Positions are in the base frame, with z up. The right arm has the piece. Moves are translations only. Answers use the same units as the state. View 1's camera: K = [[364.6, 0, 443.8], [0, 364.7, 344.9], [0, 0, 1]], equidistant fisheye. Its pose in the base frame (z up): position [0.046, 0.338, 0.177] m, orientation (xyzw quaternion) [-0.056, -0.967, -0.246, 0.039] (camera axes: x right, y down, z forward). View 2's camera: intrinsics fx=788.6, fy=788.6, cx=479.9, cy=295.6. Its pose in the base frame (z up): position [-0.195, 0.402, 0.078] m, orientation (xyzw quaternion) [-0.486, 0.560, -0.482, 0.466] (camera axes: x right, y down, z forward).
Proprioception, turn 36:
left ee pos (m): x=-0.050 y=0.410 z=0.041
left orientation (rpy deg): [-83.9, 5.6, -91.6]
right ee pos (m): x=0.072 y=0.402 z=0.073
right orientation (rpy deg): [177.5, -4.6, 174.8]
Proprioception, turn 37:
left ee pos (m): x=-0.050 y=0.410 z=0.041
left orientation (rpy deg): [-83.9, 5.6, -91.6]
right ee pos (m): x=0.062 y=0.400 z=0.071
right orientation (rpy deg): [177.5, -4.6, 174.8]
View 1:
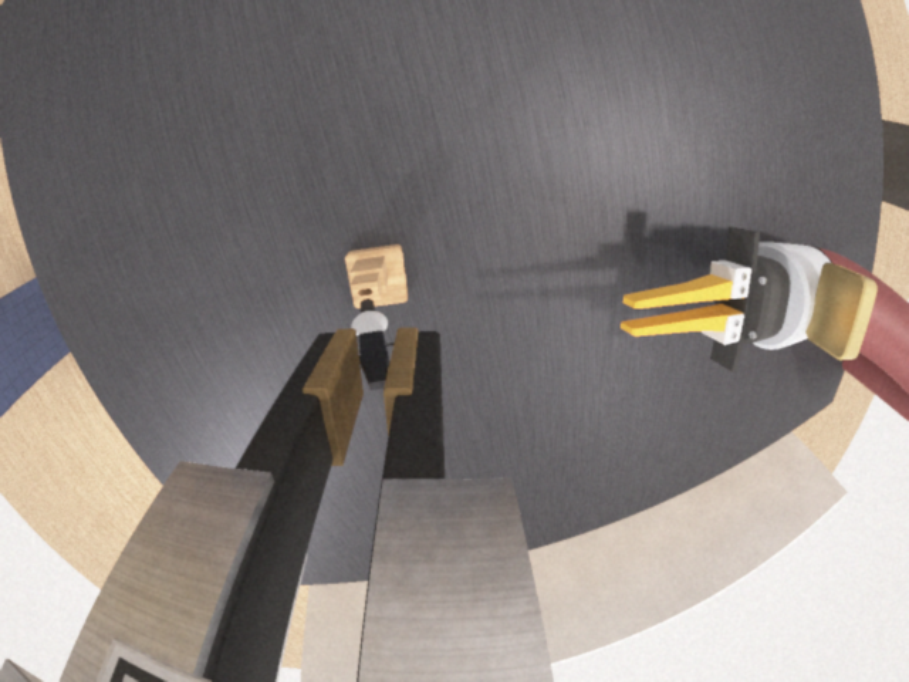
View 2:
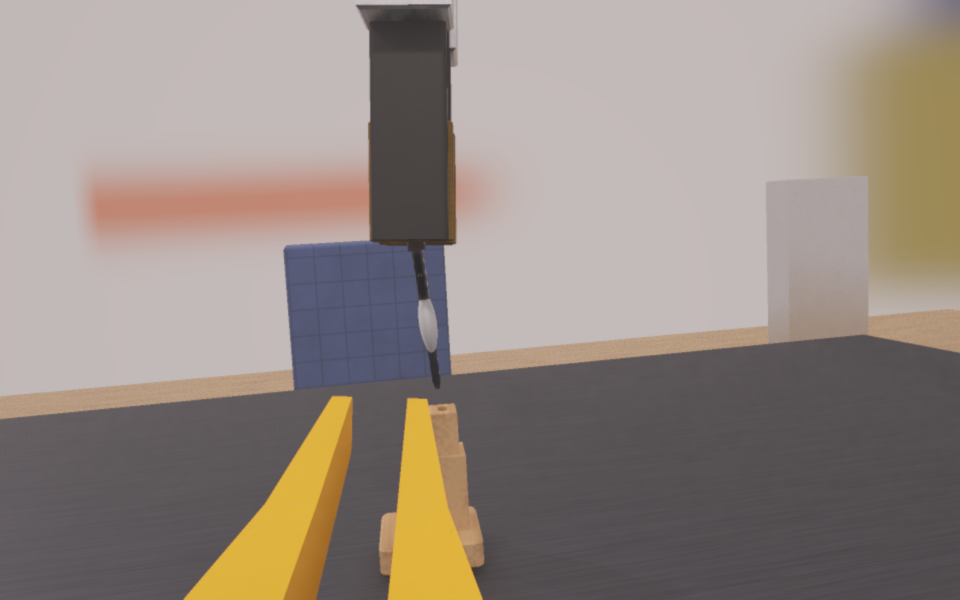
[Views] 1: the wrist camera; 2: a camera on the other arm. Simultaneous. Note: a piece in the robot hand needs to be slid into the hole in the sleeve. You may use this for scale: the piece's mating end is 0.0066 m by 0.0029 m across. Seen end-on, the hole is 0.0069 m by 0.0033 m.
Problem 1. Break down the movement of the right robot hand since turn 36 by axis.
x=-0.010 y=-0.002 z=-0.002

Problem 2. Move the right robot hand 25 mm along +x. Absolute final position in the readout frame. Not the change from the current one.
x=0.087 y=0.400 z=0.071
